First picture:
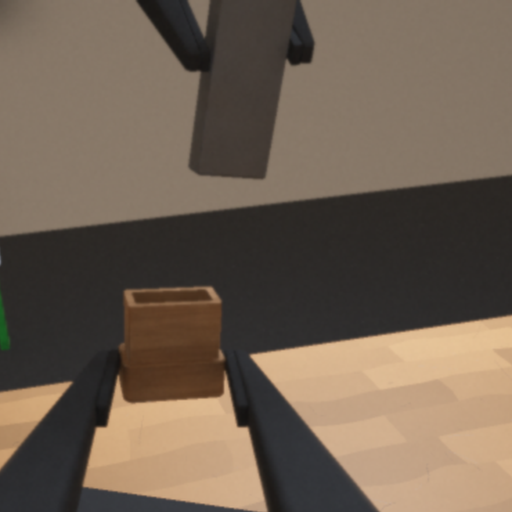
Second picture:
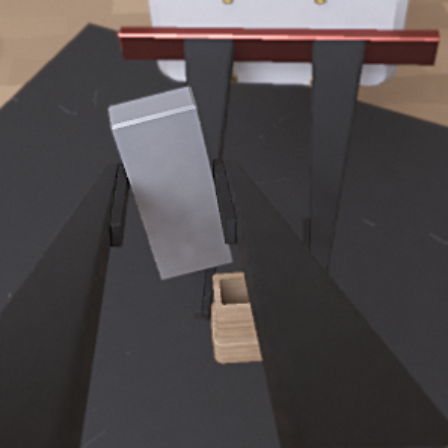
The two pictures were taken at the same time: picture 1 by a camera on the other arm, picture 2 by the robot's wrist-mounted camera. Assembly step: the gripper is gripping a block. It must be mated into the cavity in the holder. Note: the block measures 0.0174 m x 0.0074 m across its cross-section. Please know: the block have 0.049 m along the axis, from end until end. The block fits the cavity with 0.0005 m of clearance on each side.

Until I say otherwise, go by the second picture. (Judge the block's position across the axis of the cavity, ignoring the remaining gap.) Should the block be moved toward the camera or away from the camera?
away from the camera

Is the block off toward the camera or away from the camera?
toward the camera

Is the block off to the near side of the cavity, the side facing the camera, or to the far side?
near

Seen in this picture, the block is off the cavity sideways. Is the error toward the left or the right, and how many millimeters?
Toward the left, 14 mm

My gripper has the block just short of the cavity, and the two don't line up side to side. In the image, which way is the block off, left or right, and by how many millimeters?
Left, 14 mm

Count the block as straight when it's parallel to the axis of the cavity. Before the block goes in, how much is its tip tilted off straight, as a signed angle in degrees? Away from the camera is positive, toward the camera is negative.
-2°

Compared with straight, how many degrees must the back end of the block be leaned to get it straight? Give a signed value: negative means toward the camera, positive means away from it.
-2°

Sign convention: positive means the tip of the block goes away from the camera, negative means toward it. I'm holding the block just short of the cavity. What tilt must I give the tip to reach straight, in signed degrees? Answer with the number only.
2

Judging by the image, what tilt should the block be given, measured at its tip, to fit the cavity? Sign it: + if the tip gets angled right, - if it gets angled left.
-6°

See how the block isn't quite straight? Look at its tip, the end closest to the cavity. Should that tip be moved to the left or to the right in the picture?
Left

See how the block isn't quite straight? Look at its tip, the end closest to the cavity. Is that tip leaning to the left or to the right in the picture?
Right

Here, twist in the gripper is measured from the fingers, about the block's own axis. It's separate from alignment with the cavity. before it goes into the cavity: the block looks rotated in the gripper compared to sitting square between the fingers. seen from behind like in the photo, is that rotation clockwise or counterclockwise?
counterclockwise

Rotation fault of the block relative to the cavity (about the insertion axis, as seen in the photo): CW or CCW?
CCW

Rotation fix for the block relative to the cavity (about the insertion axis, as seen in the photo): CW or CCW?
CW
